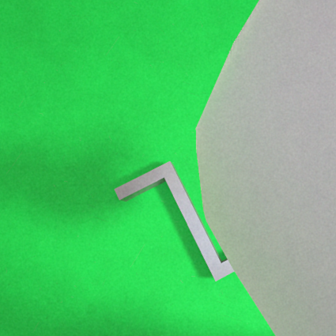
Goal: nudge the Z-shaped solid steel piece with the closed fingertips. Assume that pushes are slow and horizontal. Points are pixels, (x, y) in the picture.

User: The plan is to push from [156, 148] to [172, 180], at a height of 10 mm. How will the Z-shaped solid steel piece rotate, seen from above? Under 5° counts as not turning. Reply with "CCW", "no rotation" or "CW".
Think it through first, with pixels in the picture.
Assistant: In the picture, it goes mostly down.
The center of mass is at [193, 219].
The push's line passes through the center of mass.
Pushing down, through the center of mass, slides it with almost no turn.
Answer: no rotation
